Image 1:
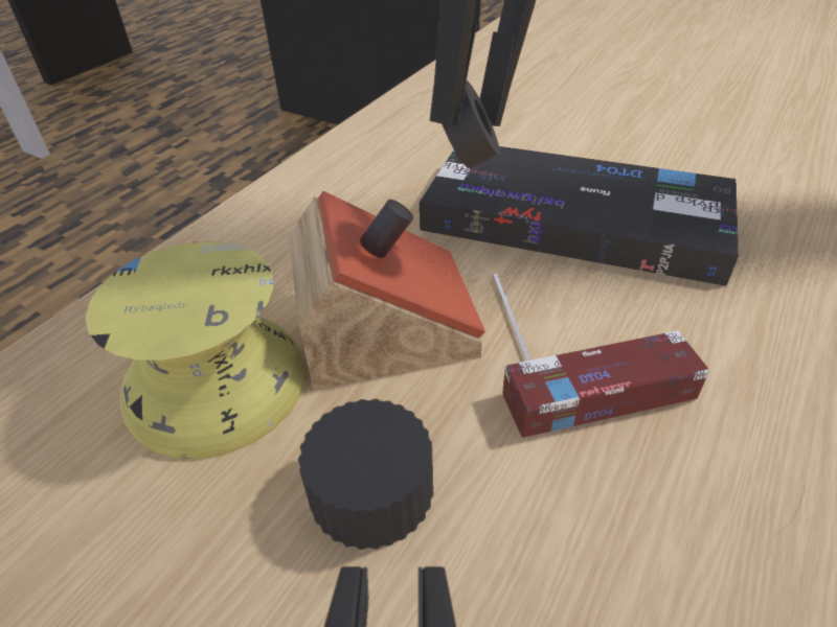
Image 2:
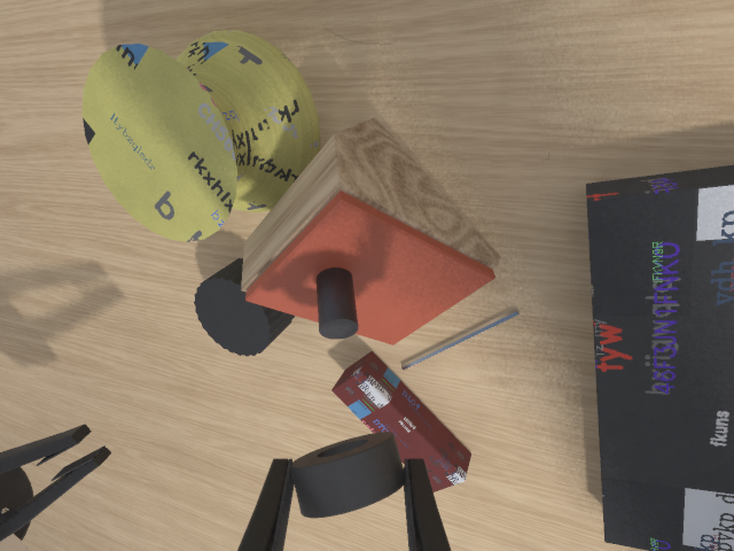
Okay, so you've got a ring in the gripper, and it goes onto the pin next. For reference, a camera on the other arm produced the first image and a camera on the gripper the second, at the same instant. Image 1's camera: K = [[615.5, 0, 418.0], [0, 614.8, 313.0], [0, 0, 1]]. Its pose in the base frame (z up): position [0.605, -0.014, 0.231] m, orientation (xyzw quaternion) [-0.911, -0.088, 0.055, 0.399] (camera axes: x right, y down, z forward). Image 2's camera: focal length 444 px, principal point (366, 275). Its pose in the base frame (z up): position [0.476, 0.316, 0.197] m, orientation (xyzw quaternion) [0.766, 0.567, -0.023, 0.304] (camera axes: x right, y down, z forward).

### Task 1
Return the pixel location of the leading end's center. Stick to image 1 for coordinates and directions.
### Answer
(453, 132)
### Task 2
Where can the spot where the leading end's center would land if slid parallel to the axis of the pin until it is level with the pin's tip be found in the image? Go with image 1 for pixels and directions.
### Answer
(398, 209)
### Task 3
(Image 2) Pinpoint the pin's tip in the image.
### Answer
(338, 329)
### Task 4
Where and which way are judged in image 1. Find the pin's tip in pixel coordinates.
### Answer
(400, 209)
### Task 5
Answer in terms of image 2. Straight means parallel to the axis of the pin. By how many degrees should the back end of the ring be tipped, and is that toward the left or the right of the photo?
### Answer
10°, toward the left.
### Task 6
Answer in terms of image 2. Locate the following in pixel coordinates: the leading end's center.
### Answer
(342, 448)
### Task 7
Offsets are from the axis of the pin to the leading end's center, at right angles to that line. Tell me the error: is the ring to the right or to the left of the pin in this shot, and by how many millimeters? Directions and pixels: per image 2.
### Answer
To the left, 2 millimeters
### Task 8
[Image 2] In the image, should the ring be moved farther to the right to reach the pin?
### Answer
Yes
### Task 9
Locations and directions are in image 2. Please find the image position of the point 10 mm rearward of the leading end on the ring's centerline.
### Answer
(350, 481)
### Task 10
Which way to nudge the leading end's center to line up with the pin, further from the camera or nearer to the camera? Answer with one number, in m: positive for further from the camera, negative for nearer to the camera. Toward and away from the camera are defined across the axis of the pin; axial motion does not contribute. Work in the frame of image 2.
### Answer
0.000
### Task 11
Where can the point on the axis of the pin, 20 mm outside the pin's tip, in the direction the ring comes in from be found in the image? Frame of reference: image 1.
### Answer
(425, 175)
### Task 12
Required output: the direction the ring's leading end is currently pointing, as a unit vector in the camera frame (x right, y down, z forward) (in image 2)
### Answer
[-0.27, -0.94, 0.20]
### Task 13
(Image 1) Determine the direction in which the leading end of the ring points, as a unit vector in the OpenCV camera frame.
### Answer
[-0.87, 0.36, 0.35]
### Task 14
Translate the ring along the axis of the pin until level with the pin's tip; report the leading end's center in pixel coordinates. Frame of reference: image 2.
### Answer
(333, 329)
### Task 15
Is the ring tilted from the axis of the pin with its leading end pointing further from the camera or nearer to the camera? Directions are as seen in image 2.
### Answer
nearer
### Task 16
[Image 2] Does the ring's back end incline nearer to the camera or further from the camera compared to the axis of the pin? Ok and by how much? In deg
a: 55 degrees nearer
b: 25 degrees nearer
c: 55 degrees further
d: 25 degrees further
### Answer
d
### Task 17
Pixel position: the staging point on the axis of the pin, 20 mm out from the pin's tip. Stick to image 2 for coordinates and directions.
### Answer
(343, 379)
